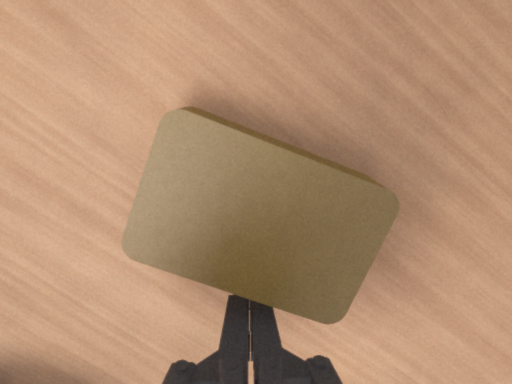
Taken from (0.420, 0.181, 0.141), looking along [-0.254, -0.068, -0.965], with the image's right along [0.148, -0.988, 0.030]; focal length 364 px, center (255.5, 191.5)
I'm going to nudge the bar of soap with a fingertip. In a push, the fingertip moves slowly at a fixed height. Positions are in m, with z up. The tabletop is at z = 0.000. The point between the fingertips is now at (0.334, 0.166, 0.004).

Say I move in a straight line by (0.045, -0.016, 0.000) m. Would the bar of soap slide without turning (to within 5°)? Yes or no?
No
